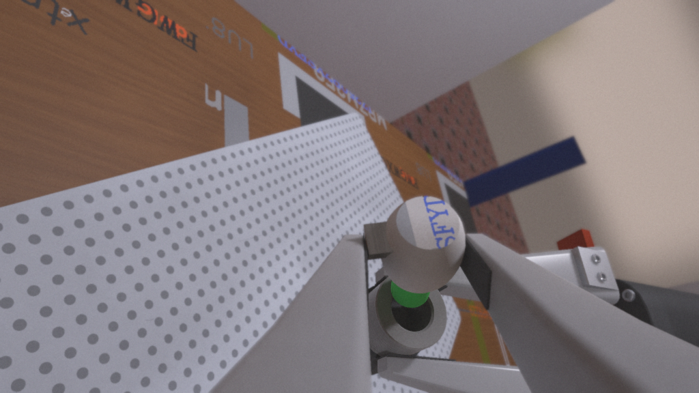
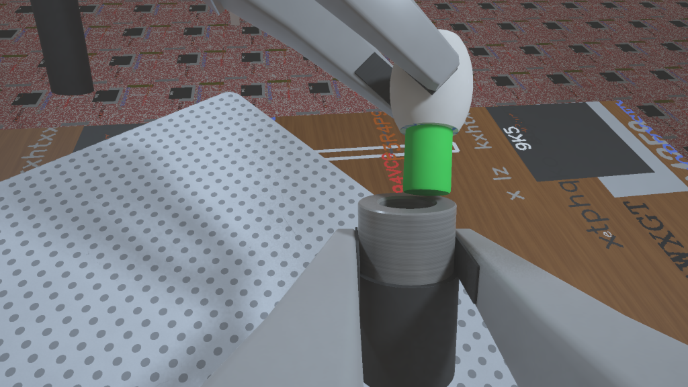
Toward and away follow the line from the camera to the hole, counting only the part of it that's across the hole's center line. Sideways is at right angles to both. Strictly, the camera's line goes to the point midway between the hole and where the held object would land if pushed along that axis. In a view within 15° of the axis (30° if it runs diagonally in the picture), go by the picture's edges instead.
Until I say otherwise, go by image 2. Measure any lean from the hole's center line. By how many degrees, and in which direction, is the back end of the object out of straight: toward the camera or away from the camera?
19°, away from the camera
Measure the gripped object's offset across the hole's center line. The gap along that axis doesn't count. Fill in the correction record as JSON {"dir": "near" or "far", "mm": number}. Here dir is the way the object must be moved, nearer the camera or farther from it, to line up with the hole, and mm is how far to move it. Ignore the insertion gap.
{"dir": "near", "mm": 2}
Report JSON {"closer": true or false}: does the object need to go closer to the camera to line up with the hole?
{"closer": true}
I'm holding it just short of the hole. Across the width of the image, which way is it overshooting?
To the right.
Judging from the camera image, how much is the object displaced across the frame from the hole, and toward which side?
5 mm toward the right
